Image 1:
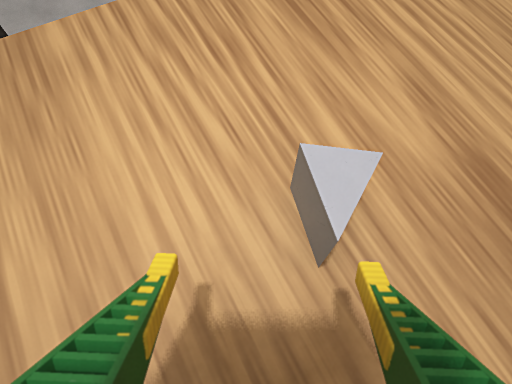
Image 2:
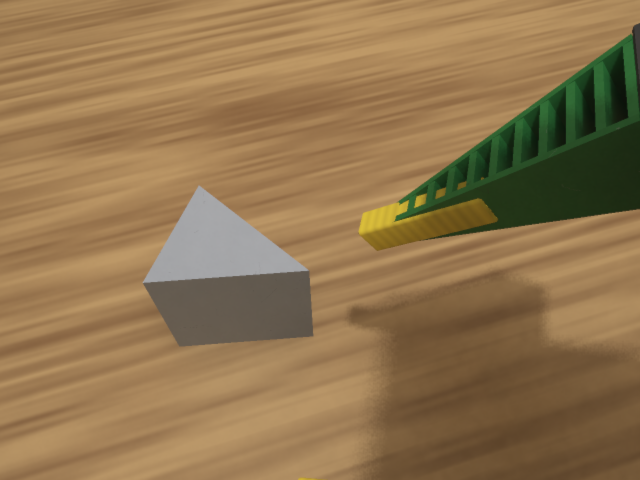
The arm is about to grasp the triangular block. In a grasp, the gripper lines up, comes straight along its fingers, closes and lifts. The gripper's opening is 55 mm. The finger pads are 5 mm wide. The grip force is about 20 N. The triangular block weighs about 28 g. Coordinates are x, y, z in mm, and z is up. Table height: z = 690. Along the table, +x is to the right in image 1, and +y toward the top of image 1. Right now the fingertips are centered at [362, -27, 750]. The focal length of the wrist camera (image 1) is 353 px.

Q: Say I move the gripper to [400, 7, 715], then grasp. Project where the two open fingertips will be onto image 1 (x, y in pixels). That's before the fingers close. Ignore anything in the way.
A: [288, 205] and [413, 210]

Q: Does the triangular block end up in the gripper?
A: Yes
